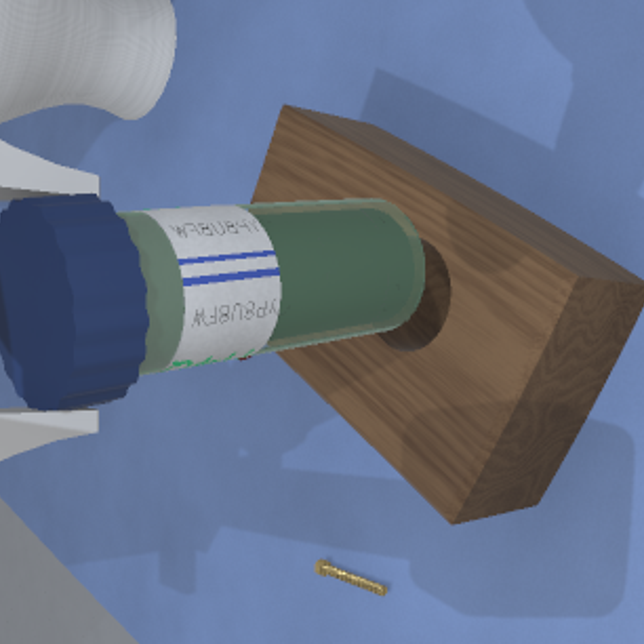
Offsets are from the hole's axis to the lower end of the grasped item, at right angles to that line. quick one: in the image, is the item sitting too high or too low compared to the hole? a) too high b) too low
a

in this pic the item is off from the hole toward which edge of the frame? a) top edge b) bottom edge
a

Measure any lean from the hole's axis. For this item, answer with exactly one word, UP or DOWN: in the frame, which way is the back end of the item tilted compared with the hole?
DOWN

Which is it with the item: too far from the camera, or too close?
Too close to the camera, 17.5 mm.

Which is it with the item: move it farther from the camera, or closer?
Move it farther from the camera, 17.5 mm.
